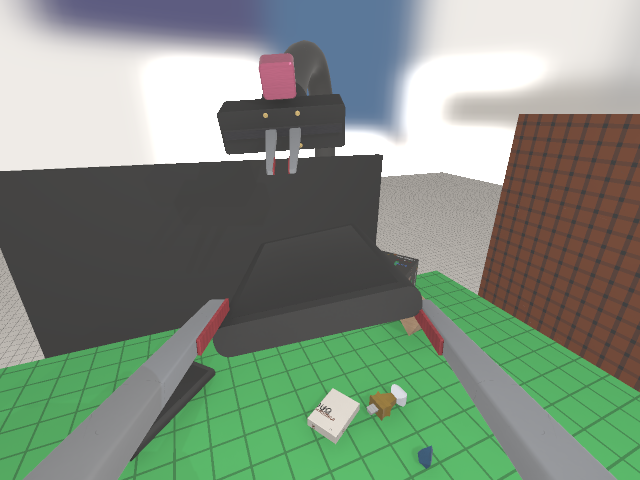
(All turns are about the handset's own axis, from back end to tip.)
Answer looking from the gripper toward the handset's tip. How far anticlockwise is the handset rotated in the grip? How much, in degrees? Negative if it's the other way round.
+12
